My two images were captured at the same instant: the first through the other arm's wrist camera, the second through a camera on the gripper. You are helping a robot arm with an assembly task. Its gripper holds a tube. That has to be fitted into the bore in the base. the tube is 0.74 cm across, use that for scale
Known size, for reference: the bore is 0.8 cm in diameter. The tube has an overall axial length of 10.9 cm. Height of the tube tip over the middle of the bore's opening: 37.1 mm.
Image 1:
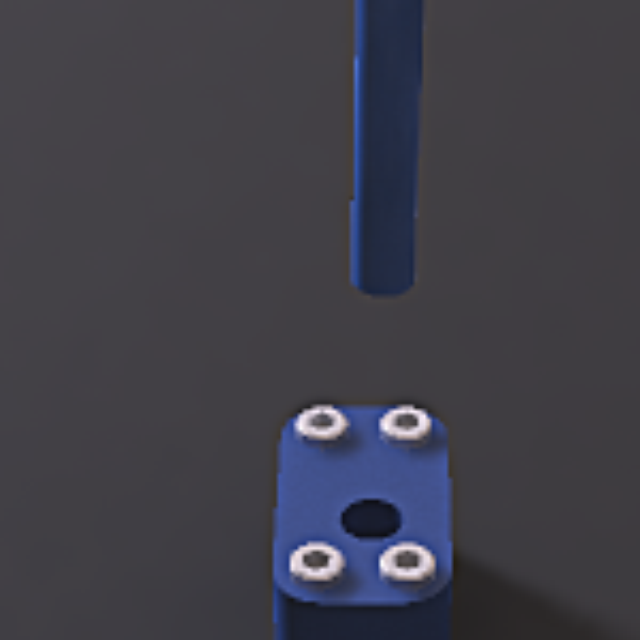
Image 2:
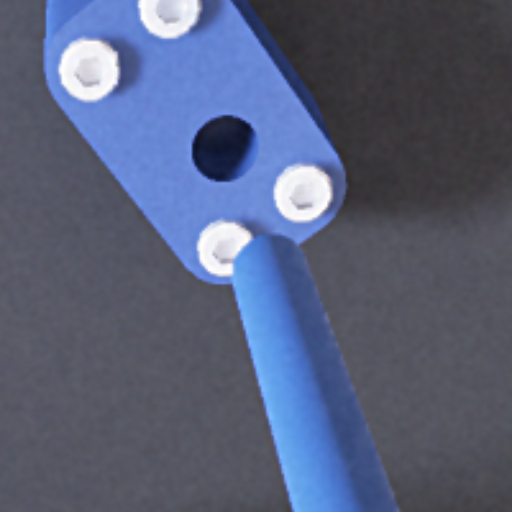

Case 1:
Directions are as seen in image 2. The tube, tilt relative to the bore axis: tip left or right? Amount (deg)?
Left, 1 deg
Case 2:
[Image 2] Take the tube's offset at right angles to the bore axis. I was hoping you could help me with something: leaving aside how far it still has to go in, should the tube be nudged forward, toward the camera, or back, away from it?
back
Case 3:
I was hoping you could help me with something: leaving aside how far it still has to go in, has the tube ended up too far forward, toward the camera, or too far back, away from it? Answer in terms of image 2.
forward
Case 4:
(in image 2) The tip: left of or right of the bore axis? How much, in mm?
Right, 1.3 mm
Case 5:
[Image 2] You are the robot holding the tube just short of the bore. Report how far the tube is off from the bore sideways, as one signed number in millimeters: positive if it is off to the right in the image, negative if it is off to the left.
+1.3 mm
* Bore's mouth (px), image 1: (371, 519)
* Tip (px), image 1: (383, 278)
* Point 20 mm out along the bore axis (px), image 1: (371, 394)
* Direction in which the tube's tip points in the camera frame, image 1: [-0.02, 0.82, 0.57]
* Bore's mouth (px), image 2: (225, 149)
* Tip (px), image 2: (268, 269)
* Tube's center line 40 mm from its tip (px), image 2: (335, 479)
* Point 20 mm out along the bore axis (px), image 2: (241, 213)
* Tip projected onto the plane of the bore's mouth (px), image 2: (234, 140)
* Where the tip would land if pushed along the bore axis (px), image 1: (382, 518)
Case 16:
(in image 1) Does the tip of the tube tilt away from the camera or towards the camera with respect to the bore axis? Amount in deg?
0 deg
